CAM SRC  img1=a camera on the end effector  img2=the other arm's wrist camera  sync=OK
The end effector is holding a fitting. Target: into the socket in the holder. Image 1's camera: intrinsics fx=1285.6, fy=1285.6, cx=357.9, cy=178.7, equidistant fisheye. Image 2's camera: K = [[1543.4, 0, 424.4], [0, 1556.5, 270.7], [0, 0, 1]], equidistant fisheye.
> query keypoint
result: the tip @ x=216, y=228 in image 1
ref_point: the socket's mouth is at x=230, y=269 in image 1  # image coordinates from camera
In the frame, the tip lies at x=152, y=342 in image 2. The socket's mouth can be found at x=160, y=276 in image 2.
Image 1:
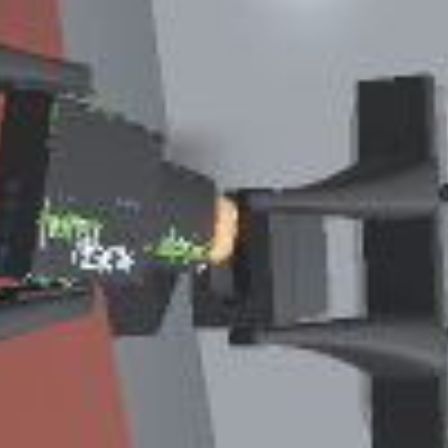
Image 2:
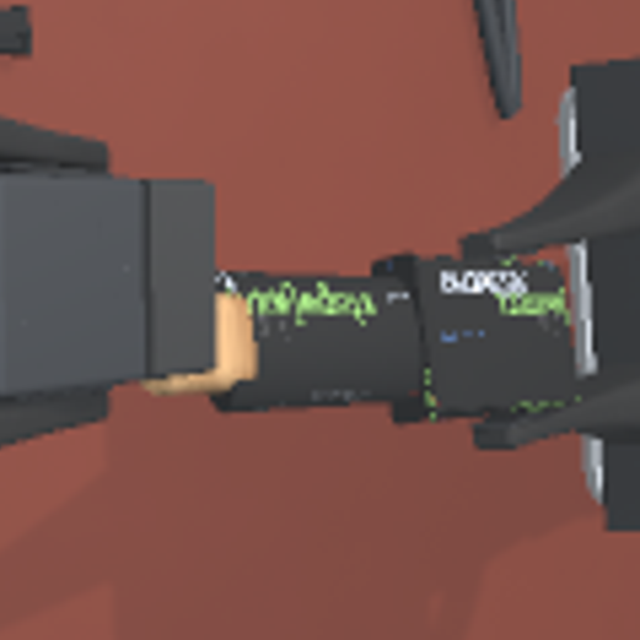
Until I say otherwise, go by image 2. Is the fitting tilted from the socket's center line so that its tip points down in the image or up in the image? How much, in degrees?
up, 3.4°
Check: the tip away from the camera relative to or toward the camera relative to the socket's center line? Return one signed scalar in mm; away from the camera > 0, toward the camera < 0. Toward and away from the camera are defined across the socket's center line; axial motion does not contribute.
2
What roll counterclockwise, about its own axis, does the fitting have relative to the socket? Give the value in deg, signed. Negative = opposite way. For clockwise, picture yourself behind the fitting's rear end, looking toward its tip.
-11.1
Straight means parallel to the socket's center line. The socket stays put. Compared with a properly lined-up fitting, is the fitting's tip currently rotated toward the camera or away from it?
The tip is rotated 6.8° away from the camera.
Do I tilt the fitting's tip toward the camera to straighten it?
Yes.
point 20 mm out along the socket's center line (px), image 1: x=184, y=272
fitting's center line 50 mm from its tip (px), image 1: x=120, y=206
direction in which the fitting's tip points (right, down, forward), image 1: [0.16, 0.10, 0.98]
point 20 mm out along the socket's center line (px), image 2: x=264, y=271
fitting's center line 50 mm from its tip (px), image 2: x=419, y=338
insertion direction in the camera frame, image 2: [-0.49, 0.03, -0.87]
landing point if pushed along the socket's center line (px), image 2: x=148, y=342
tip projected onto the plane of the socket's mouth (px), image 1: x=218, y=229
